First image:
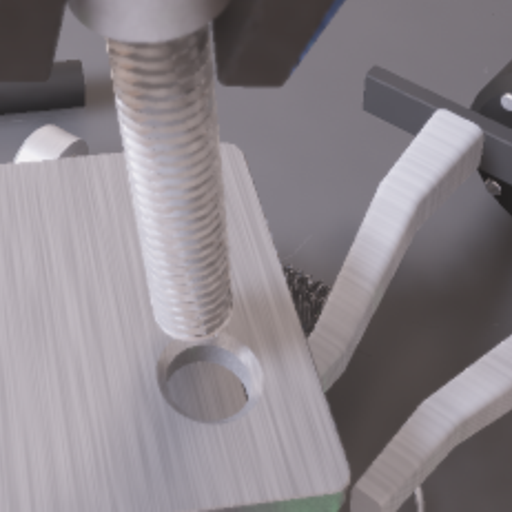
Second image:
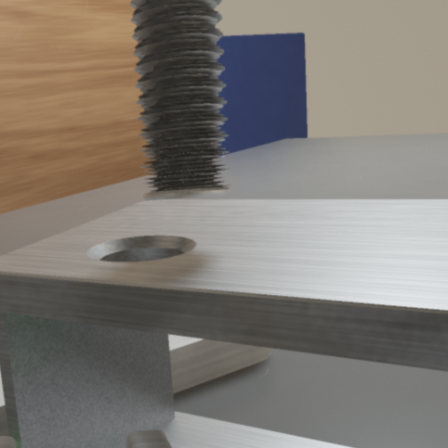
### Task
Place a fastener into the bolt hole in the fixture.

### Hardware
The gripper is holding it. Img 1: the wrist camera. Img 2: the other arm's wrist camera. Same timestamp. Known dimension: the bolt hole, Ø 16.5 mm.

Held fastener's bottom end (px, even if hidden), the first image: [193, 307]
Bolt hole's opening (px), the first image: [209, 375]
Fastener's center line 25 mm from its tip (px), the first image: [183, 232]
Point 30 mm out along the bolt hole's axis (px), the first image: [222, 276]
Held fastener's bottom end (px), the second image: [186, 197]
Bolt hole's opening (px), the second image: [141, 247]
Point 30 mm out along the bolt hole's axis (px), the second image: [126, 84]
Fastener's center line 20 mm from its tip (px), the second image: [179, 85]
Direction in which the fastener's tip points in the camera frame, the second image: [0.07, 1.00, 0.07]
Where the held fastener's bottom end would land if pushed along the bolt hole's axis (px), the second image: [189, 247]
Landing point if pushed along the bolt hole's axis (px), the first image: [190, 336]

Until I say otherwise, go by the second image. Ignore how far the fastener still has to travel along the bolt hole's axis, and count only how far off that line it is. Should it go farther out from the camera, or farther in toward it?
Farther out from the camera, 2.8 mm.

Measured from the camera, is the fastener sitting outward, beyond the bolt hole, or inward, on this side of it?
Inward

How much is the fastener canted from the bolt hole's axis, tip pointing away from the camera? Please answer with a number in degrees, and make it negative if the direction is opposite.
-9

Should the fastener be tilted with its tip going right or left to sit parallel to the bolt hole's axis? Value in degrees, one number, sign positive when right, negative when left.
+1
